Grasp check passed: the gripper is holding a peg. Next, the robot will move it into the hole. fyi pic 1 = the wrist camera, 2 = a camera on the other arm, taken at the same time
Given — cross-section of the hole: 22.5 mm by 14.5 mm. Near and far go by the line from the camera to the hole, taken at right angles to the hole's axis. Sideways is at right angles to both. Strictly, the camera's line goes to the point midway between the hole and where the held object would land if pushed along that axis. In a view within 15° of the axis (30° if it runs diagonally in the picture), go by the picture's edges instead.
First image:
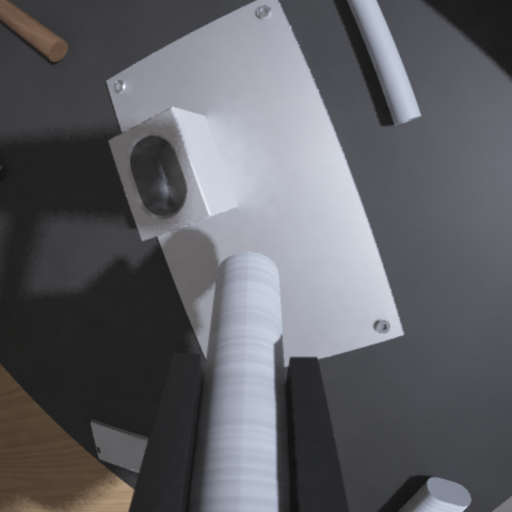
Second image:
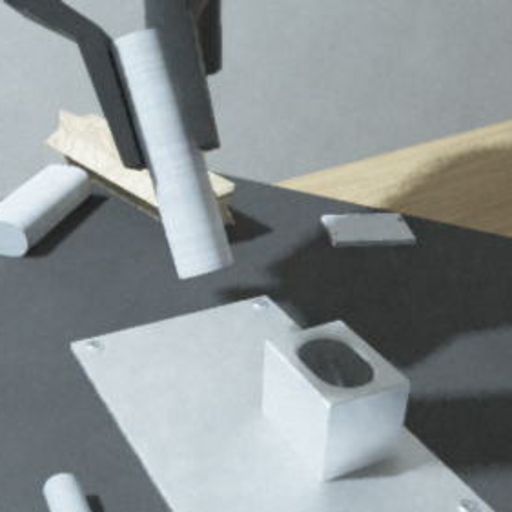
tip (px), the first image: (247, 290)
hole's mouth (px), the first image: (155, 175)
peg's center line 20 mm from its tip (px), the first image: (245, 361)
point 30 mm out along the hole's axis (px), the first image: (83, 180)
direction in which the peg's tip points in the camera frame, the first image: [0.03, -0.47, 0.88]
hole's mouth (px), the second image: (335, 359)
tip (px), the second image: (206, 269)
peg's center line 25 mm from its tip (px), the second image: (178, 169)
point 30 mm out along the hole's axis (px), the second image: (347, 246)
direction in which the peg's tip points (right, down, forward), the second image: [0.26, 0.93, 0.27]
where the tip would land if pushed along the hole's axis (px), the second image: (207, 312)
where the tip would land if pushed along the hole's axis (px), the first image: (261, 275)

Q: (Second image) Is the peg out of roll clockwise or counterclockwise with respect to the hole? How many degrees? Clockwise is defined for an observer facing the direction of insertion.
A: 26° clockwise

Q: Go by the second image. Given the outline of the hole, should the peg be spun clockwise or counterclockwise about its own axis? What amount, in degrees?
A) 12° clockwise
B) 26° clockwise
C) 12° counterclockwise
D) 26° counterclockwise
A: D

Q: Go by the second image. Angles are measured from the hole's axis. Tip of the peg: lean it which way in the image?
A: Left

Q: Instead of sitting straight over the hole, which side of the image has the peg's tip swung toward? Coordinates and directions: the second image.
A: Right

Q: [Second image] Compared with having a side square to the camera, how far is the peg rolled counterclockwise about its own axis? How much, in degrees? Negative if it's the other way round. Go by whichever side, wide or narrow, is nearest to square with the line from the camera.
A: -6

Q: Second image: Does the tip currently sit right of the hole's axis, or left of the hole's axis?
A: left

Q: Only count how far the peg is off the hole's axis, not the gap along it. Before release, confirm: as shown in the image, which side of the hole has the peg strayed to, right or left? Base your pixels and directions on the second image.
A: Left

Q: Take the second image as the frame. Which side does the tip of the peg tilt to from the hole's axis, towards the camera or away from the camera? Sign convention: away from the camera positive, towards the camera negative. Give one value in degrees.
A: -23

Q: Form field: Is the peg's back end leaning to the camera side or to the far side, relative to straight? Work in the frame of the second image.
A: The back end leans 23° to the far side.

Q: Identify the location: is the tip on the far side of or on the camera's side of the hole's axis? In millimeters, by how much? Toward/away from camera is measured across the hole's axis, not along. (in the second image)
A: 20 mm to the far side

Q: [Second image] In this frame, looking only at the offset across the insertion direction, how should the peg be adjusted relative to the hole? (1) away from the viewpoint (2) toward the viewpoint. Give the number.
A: 2

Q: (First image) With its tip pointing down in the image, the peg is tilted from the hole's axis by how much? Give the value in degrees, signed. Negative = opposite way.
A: -28

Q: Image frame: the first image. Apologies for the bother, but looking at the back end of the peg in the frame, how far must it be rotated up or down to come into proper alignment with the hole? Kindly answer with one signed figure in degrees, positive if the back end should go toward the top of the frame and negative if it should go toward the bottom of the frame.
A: +28°
